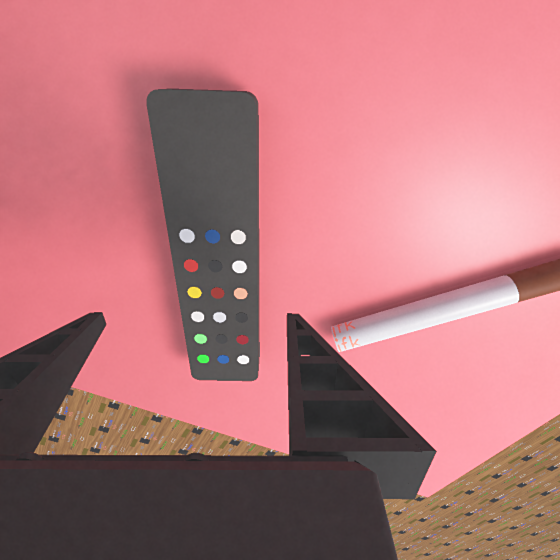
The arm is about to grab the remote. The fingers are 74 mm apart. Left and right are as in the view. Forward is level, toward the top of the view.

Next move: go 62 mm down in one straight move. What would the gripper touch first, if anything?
The table
